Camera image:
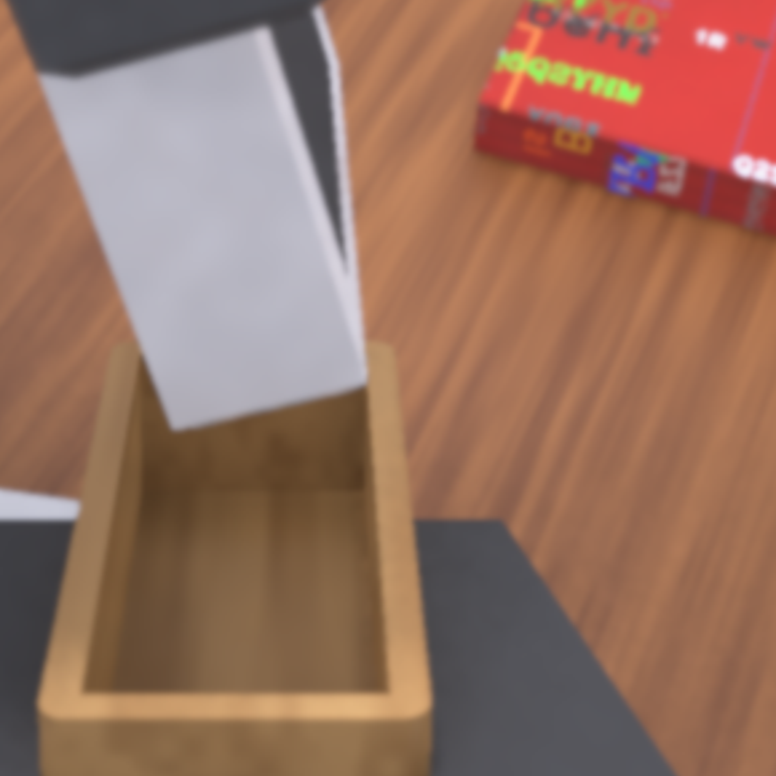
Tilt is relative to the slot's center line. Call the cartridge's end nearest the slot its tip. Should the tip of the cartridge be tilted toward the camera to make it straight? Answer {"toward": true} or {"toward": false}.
{"toward": true}

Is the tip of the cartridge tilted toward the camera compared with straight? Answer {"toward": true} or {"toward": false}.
{"toward": false}

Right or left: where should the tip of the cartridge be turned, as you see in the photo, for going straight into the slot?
left

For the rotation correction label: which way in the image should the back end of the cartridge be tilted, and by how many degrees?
Right, 15.7°

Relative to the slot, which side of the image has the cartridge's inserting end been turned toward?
Right

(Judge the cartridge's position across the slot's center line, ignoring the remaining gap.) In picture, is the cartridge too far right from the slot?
Yes

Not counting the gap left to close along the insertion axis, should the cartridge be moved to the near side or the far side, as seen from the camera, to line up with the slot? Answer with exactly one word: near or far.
near
